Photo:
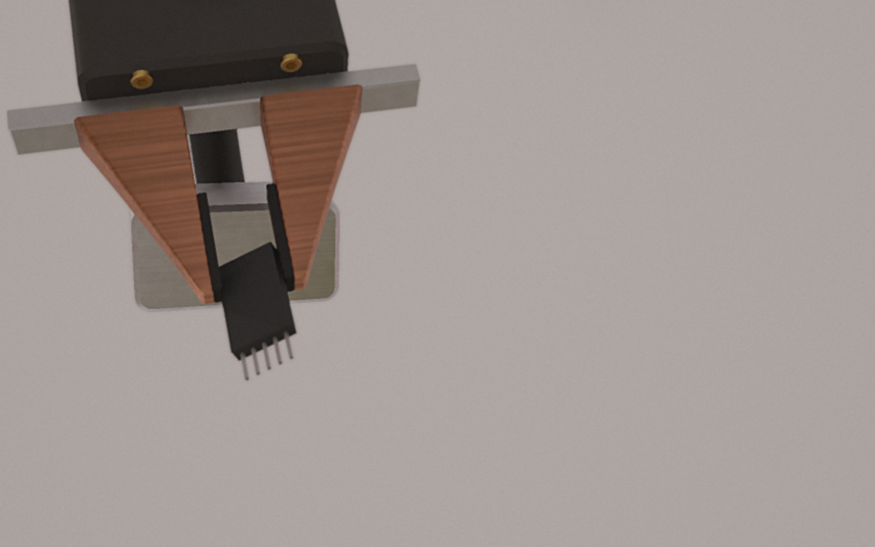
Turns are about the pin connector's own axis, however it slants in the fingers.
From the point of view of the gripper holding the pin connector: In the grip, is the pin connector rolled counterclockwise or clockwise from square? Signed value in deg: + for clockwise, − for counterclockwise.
24

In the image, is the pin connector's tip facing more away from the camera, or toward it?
toward
